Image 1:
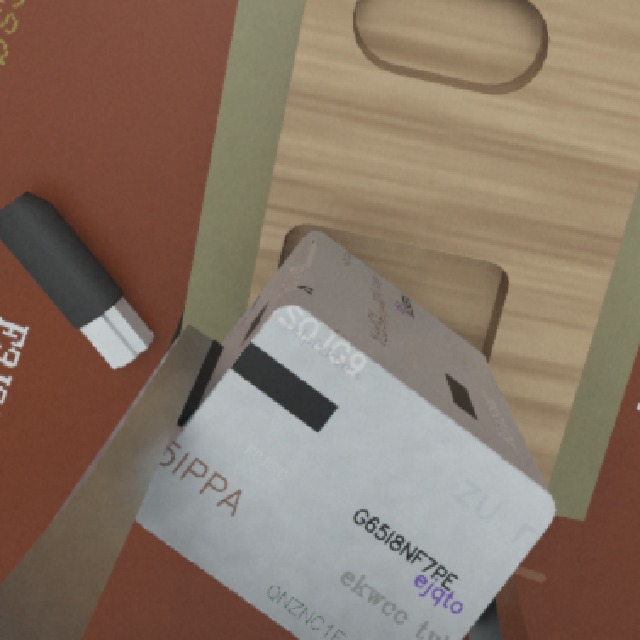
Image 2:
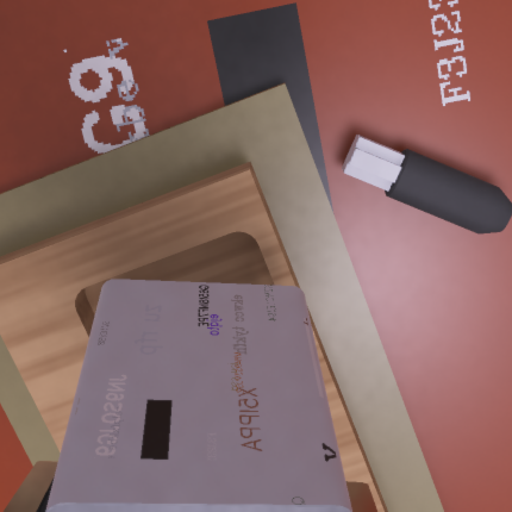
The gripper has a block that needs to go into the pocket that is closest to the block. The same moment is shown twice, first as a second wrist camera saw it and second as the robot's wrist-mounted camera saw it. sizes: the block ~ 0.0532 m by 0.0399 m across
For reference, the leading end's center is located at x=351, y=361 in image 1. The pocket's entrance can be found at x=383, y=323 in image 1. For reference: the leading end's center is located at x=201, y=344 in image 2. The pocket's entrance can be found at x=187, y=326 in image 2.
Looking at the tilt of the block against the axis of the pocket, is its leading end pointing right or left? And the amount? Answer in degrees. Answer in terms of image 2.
6 degrees left
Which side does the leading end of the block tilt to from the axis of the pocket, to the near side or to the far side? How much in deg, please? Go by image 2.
11 degrees to the near side
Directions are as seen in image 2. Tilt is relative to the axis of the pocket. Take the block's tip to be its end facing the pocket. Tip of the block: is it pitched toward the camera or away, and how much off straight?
Toward, 11°
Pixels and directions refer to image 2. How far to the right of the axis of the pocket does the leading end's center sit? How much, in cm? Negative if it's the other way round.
0.50
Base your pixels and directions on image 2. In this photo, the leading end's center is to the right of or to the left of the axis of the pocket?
right
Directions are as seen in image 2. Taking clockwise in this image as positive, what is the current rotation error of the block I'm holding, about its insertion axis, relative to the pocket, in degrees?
+26°
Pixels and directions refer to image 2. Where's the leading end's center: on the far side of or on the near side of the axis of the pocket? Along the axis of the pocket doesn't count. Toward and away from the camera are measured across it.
near side
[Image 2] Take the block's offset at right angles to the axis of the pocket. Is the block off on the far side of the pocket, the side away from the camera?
No
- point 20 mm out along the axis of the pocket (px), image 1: x=380, y=362
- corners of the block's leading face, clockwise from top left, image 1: x=313, y=224, x=492, y=361, x=389, y=496, x=207, y=361
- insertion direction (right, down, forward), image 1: [0.00, -0.24, 0.97]
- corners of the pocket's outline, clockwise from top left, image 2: x=68, y=293, x=250, y=225, x=304, y=358, x=128, y=420
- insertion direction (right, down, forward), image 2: [0.00, -0.24, 0.97]
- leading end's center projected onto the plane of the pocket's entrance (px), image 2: x=207, y=316
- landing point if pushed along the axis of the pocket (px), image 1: x=357, y=321
